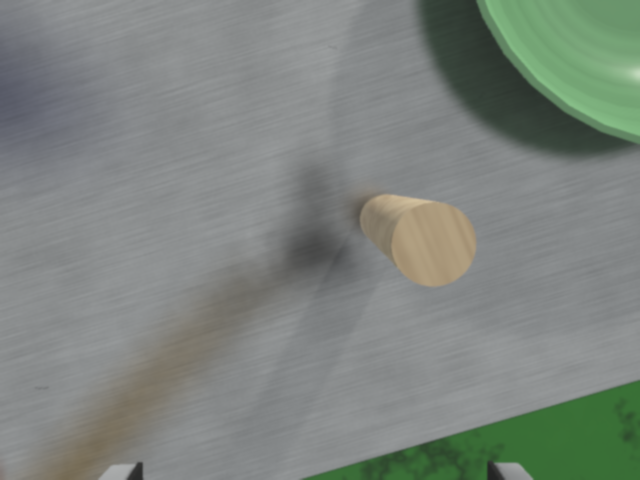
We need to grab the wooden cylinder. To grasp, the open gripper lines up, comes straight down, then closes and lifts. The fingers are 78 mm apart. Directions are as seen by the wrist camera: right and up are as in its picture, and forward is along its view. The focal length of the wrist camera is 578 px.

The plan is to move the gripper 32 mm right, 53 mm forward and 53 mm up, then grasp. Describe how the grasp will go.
It's held firmly, and lifts cleanly.

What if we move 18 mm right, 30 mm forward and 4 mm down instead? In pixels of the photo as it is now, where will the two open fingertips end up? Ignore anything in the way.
(239, 445) and (518, 443)
